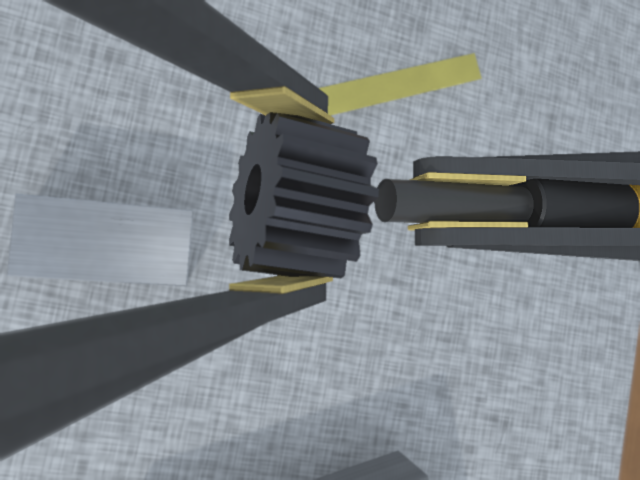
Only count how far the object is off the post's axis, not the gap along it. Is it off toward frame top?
No
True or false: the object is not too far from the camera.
False
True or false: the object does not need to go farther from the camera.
True
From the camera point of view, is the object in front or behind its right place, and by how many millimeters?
Behind, 3.5 mm
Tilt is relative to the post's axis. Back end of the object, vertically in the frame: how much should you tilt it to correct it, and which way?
8°, down
